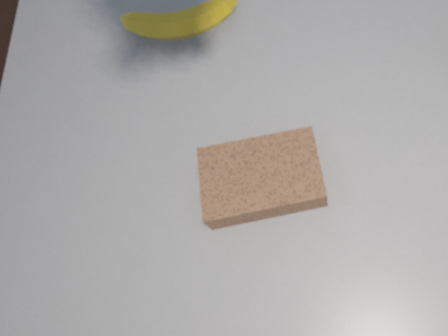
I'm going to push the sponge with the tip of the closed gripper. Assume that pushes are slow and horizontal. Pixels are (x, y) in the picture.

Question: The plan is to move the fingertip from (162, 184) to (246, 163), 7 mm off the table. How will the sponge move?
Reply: It slides, and turns clockwise by about 25° (seen from above).

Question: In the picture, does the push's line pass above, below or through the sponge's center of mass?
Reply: Above it
